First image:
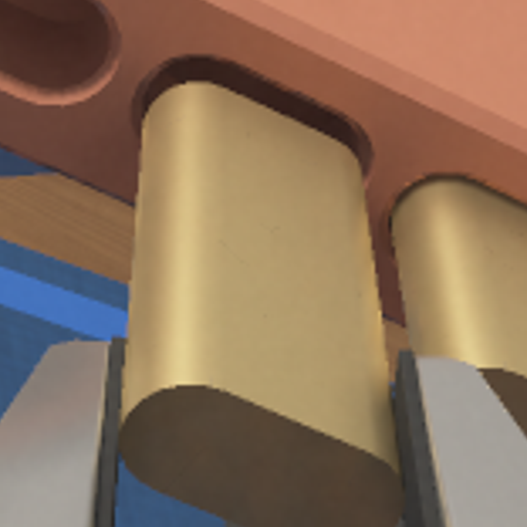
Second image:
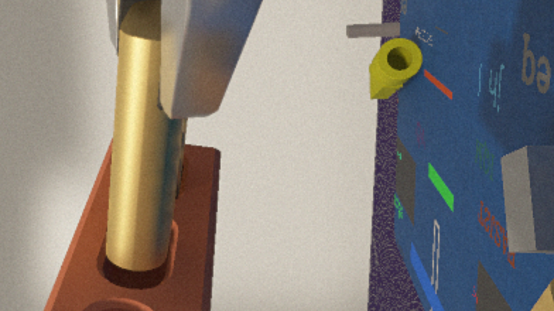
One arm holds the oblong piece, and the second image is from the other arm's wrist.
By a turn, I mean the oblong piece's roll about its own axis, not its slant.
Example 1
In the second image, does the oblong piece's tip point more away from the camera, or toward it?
Away

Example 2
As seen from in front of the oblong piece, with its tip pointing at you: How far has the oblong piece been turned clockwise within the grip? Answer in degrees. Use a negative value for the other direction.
-25
